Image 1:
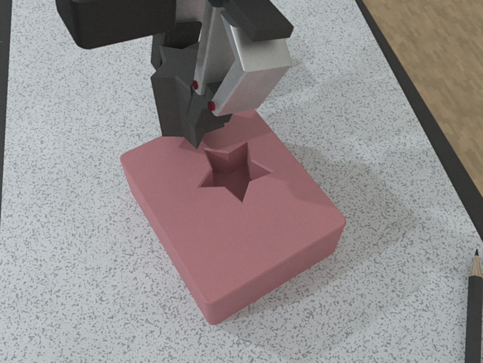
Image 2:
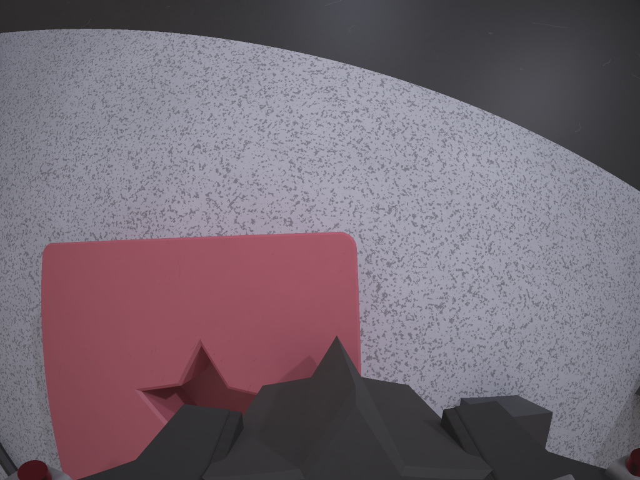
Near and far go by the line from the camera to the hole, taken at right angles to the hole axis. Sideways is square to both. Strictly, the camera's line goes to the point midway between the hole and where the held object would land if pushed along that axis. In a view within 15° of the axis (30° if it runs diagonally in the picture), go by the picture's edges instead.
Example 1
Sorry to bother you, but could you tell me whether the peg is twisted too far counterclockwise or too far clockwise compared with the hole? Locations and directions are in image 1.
Clockwise

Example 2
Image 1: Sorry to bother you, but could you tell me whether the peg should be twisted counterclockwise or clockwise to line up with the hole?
Counterclockwise

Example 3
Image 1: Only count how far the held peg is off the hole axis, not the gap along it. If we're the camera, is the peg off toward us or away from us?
away from us

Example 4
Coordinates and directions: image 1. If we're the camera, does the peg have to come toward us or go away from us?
toward us

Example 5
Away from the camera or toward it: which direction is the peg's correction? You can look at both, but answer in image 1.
Toward the camera.

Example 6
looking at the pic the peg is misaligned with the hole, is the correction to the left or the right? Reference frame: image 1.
to the right

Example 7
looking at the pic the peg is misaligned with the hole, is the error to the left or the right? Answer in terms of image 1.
to the left

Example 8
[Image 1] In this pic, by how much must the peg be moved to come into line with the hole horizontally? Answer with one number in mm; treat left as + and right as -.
-22.1 mm
